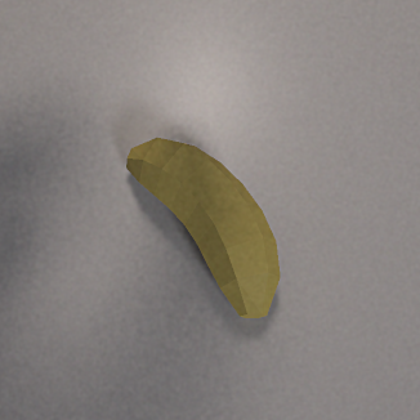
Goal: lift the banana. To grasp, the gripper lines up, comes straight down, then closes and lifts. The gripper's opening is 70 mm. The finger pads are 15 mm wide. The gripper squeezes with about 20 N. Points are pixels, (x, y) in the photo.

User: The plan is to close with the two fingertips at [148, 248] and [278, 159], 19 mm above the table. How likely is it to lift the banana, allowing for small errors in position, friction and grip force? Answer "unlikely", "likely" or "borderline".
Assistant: borderline
